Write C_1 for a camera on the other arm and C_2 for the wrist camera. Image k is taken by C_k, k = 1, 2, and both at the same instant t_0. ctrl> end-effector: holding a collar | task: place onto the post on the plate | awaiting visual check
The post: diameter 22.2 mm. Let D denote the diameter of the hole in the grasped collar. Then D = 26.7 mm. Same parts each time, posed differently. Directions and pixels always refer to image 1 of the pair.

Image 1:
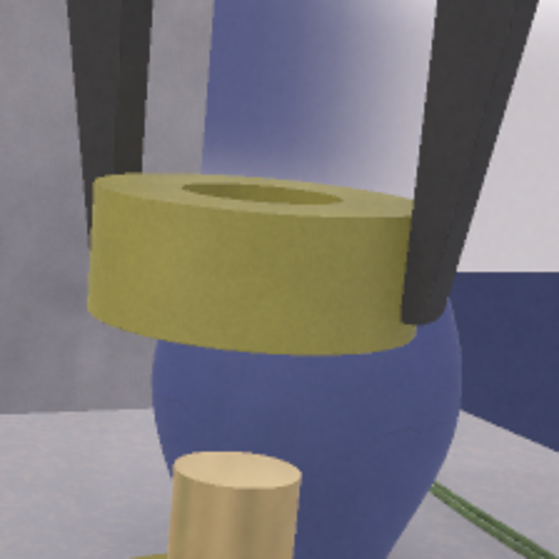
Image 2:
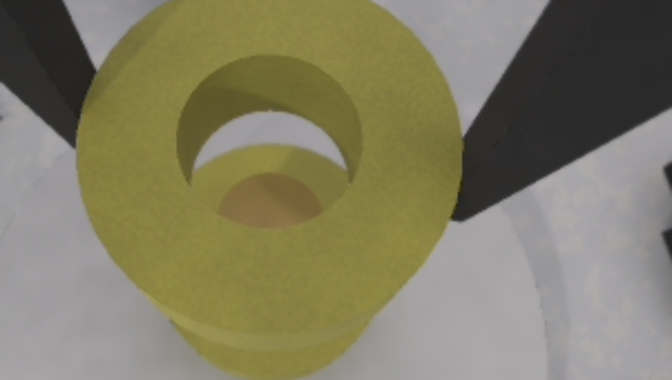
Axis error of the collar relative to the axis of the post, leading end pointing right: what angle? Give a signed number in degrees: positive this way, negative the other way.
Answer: 0

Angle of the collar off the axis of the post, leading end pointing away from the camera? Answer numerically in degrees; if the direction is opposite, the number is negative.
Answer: 0

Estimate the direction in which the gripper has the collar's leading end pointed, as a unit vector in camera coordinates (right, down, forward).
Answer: [-0.08, 0.95, 0.31]

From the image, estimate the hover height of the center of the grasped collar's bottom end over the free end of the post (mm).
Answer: 26.4 mm

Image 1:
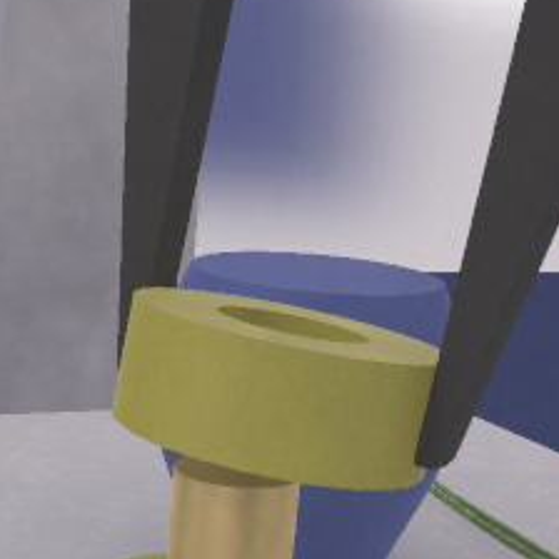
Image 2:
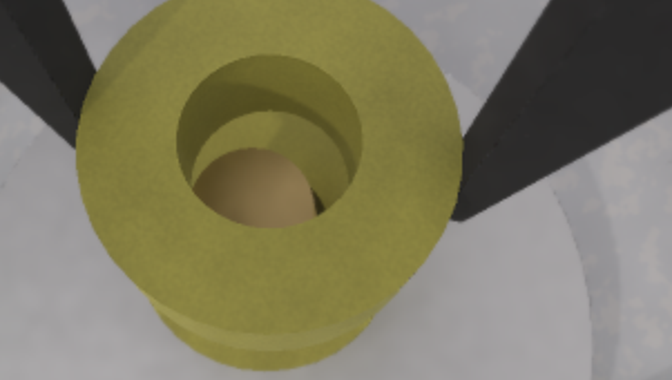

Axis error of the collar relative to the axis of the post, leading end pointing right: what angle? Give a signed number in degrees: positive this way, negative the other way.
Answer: -7

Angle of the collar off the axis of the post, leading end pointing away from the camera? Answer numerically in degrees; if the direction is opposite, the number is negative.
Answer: -3

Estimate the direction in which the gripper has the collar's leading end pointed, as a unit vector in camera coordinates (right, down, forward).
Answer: [-0.20, 0.95, 0.25]

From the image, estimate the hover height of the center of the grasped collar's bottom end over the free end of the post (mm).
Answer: 4.8 mm

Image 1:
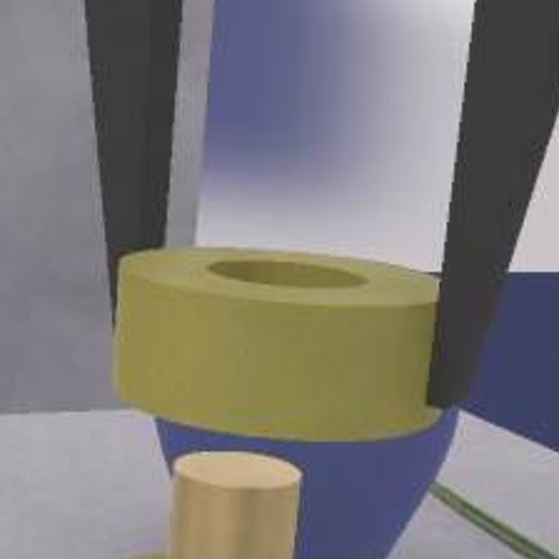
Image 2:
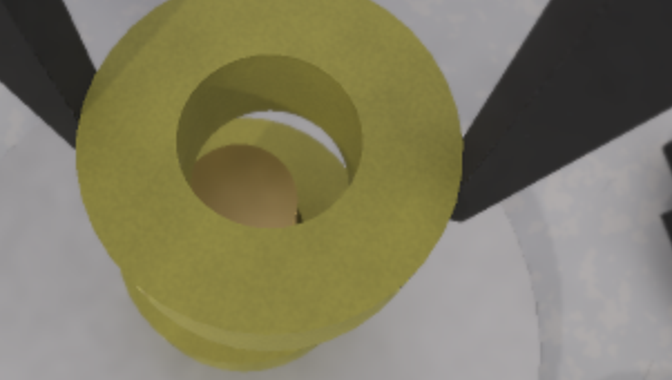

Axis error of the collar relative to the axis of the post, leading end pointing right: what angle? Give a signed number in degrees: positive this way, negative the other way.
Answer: 0

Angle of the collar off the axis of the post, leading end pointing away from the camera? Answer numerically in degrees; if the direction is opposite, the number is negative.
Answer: 0

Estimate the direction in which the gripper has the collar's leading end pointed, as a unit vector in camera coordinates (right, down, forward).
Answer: [-0.08, 0.95, 0.31]

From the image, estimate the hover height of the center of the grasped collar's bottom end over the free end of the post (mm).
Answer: 14.0 mm

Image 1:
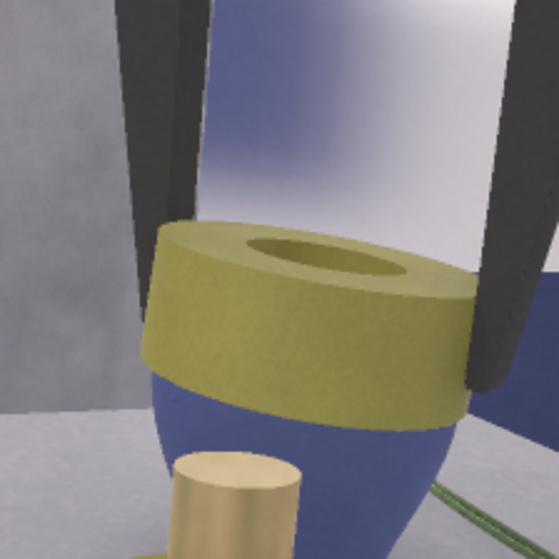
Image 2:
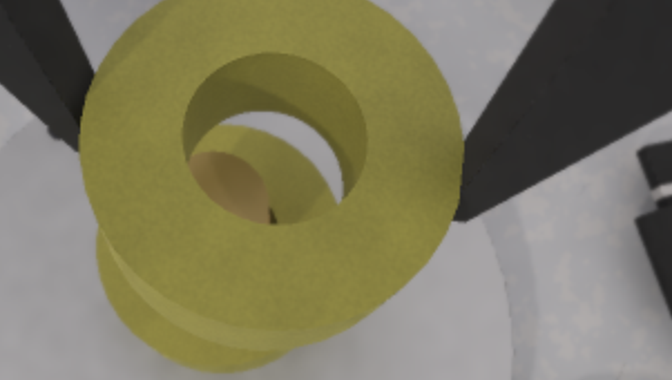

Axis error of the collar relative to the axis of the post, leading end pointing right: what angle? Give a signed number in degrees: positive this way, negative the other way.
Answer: -5

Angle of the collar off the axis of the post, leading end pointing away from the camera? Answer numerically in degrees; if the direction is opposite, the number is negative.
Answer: 0

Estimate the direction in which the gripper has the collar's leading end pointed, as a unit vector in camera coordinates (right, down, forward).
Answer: [-0.16, 0.93, 0.32]

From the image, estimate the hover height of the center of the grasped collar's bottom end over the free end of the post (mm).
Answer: 17.7 mm

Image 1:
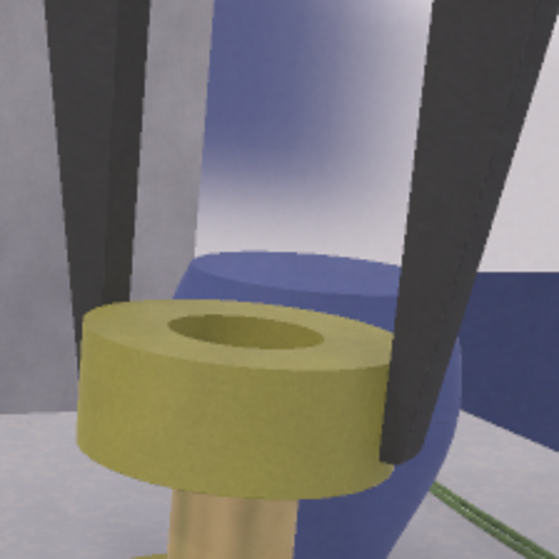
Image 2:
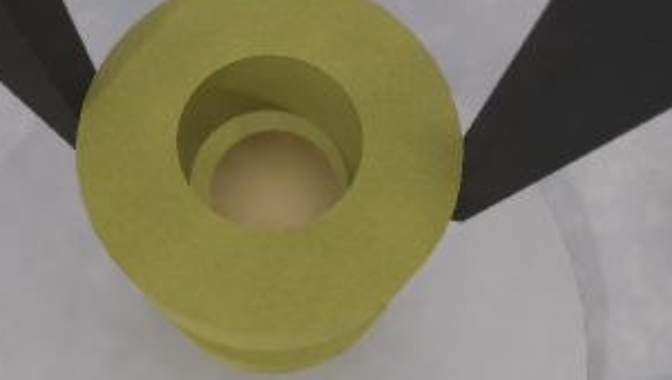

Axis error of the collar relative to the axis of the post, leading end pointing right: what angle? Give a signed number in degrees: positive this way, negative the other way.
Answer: -1

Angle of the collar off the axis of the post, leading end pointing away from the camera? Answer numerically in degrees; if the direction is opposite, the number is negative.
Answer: 0

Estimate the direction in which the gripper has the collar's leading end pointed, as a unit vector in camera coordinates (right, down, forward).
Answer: [-0.08, 0.95, 0.31]

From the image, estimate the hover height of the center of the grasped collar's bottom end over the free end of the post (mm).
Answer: 3.3 mm

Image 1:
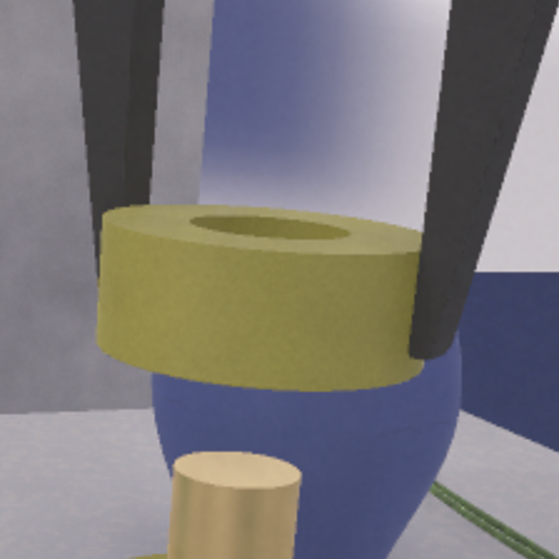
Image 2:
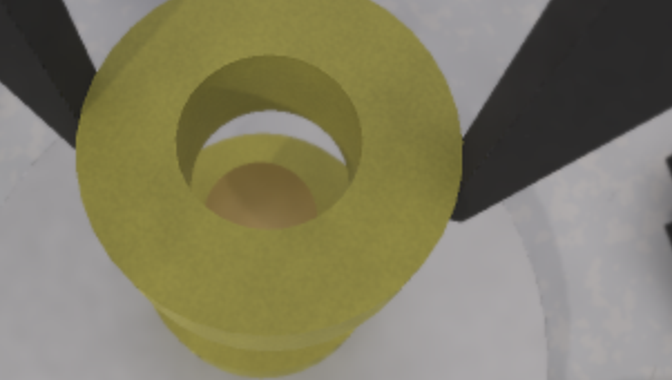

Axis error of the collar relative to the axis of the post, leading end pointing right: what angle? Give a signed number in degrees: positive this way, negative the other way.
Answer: 0

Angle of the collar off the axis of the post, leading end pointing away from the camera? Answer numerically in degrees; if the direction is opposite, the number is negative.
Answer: 0

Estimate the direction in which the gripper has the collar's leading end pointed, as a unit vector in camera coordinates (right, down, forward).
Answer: [-0.07, 0.95, 0.31]

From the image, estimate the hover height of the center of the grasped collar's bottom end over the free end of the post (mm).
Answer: 21.1 mm
